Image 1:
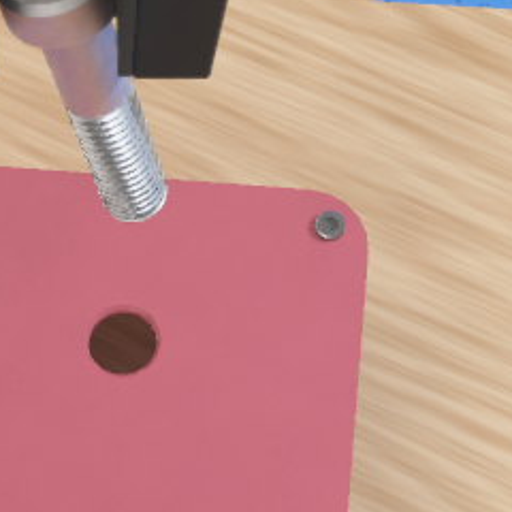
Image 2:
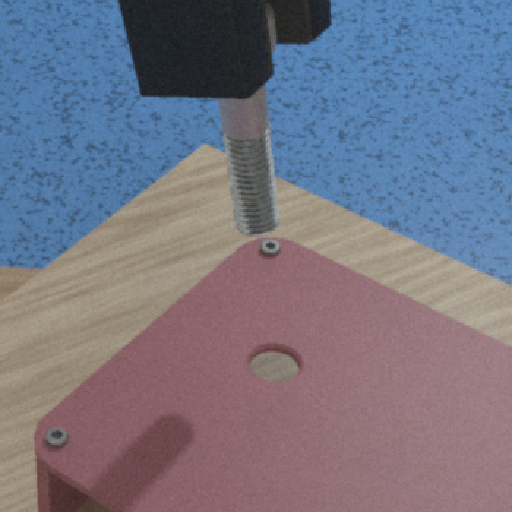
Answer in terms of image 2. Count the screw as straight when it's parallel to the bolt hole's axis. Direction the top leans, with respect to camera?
Toward the camera.
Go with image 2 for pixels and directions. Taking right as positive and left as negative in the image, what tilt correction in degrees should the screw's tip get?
-10°
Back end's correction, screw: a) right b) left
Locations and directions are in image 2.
a
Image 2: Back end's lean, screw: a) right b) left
b
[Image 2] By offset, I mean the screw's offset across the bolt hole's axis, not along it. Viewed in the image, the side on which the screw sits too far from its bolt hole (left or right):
Left
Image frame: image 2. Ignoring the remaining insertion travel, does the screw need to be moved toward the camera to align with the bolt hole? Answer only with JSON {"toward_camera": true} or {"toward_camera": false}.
{"toward_camera": true}
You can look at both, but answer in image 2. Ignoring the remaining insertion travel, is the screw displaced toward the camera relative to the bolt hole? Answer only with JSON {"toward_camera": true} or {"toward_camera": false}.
{"toward_camera": false}
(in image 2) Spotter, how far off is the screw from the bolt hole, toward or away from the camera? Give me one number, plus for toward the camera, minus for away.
-6 mm
